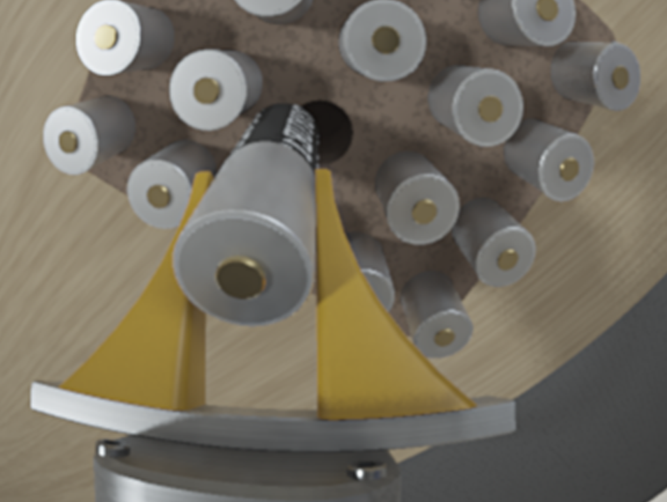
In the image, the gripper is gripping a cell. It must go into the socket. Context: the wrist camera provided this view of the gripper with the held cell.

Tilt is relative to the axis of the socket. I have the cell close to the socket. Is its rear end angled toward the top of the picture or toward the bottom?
Bottom
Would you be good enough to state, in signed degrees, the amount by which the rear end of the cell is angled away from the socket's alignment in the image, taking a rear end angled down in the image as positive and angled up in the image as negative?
+5°
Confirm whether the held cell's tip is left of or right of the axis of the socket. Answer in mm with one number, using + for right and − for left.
-10.9
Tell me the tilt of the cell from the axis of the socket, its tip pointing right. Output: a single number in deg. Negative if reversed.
0
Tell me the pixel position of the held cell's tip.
[283, 136]
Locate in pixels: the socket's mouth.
[320, 133]
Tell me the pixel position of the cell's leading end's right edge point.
[318, 136]
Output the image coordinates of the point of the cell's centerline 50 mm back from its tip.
[260, 212]
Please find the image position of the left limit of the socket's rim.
[286, 133]
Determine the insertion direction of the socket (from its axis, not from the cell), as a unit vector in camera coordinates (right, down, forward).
[0.02, -0.29, 0.96]
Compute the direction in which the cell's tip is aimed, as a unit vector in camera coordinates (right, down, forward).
[0.01, -0.37, 0.93]
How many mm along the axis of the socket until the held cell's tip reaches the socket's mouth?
Hard to tell when looking along the axis: about 0 to 11 mm. A look from the side would help.
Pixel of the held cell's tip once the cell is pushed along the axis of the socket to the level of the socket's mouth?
[286, 131]
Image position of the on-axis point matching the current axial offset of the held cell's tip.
[319, 138]
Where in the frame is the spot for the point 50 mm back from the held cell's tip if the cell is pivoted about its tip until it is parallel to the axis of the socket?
[258, 191]
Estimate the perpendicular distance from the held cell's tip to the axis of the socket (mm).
10.9 mm
